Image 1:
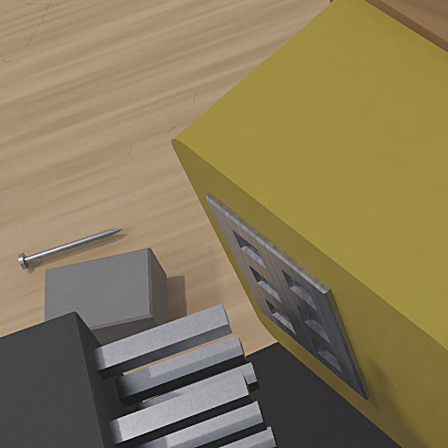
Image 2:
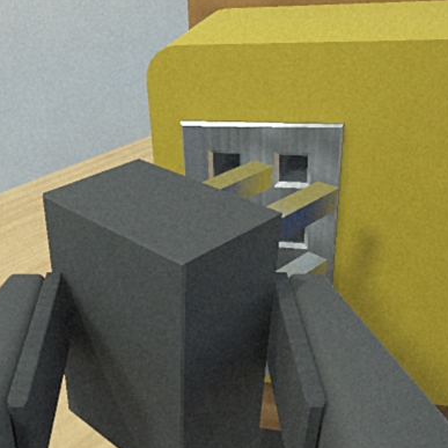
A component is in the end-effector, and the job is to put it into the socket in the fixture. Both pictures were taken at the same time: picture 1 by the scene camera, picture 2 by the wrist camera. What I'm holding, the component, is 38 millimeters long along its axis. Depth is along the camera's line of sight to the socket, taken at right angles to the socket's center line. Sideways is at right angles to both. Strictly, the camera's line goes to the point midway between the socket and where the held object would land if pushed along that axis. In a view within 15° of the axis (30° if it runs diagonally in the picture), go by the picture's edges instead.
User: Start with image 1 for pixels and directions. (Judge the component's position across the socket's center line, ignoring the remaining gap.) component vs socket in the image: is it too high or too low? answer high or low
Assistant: low

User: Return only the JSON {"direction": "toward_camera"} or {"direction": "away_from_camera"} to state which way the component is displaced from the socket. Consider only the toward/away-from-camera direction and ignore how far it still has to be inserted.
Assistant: {"direction": "toward_camera"}

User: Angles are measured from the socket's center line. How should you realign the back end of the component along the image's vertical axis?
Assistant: Tilt it down

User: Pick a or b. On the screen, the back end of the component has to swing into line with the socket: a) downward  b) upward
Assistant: a

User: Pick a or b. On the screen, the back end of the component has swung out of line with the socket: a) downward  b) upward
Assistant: b

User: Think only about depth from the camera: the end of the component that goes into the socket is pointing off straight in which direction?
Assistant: Toward the camera
